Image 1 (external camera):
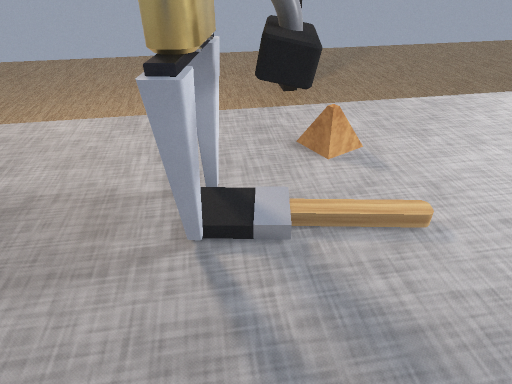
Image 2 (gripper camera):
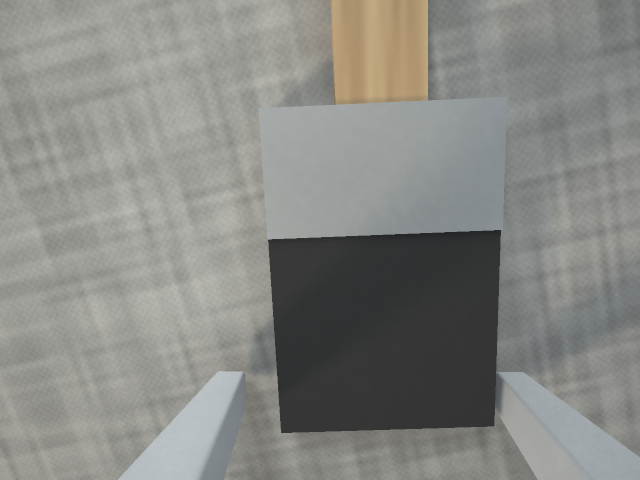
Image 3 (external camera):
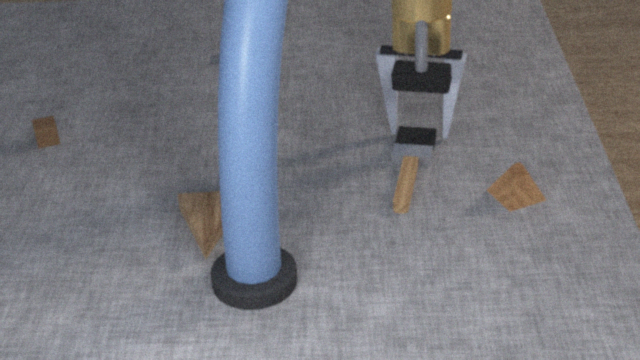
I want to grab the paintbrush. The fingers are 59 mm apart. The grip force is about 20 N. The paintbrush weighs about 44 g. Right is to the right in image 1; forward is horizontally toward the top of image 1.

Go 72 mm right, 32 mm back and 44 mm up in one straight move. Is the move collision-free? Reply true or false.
true
